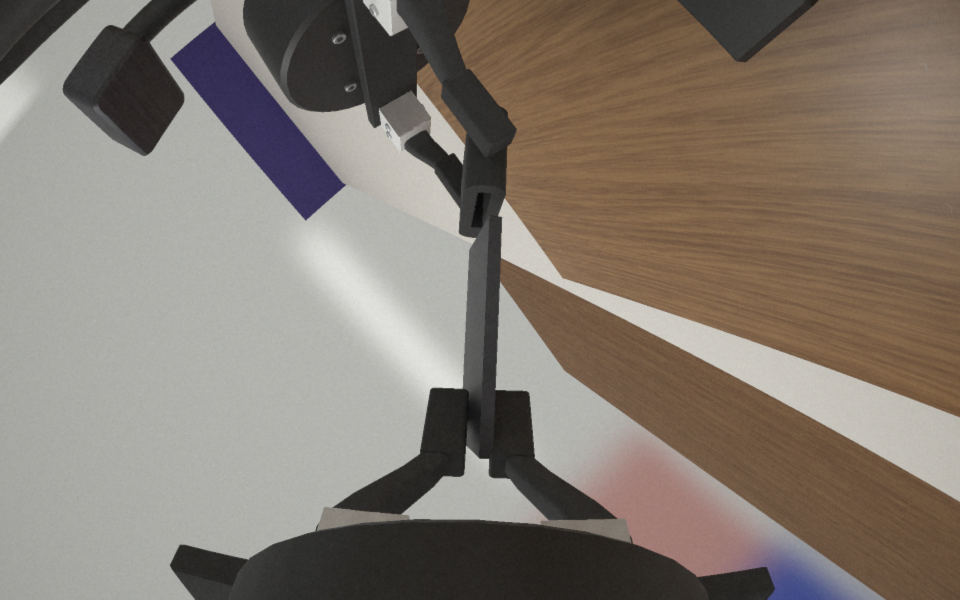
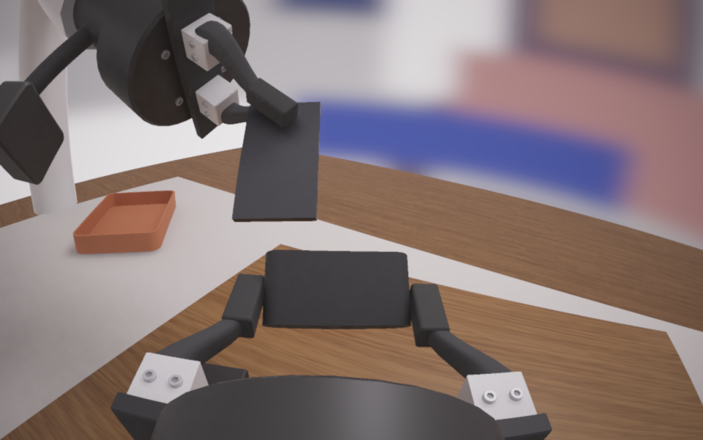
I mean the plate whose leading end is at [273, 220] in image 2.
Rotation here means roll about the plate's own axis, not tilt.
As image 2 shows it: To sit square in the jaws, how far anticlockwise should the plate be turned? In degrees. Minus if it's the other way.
-10
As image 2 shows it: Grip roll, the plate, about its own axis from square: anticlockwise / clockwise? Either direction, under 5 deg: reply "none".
Anticlockwise
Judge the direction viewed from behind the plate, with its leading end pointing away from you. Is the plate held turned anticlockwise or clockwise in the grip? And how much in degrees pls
Clockwise, 10 deg
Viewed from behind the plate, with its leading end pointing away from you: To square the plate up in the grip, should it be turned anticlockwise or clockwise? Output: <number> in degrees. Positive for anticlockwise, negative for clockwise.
10
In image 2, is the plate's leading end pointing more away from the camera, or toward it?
Toward
